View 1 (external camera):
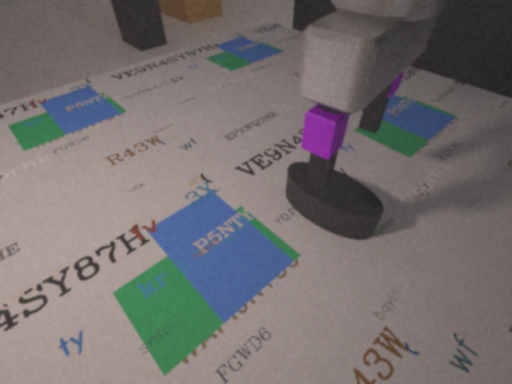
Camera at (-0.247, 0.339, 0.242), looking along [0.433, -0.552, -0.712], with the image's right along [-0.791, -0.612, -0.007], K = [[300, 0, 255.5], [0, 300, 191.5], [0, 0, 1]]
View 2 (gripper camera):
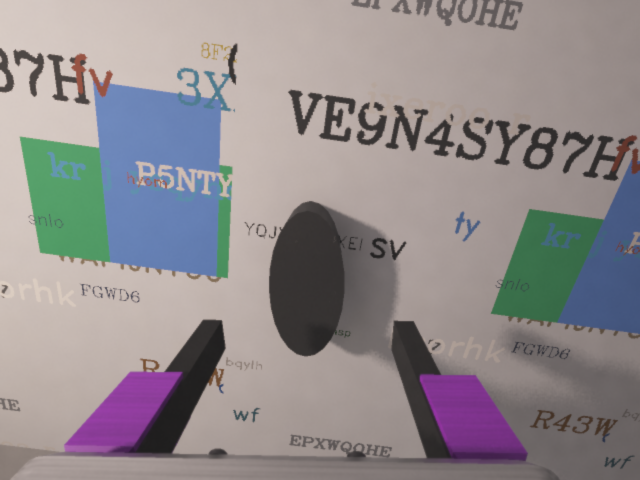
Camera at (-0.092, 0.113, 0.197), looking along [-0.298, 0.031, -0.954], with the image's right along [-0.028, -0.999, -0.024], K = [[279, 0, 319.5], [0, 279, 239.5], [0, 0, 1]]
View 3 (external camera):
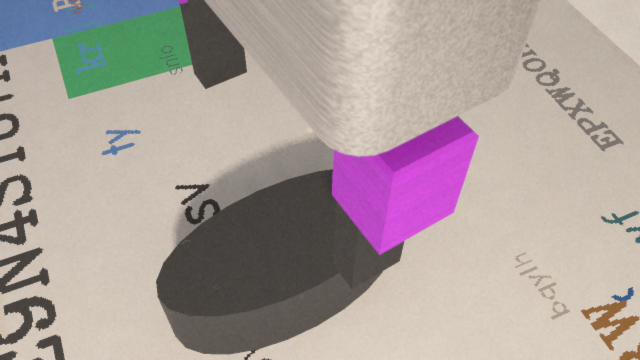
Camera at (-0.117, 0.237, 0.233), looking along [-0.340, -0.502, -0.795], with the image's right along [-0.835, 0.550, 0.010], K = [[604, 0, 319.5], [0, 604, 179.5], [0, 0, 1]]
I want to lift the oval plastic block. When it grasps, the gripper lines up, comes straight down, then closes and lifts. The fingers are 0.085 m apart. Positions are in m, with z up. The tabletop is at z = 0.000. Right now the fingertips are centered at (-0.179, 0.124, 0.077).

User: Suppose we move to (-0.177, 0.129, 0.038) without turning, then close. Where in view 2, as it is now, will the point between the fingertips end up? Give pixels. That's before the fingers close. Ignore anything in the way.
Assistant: (304, 292)

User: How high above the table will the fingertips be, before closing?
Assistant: 0.038 m

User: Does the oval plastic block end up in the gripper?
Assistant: No.

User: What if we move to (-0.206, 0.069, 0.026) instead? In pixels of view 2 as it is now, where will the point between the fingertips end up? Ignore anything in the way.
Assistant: (392, 320)

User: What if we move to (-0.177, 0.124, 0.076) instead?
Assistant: (307, 328)
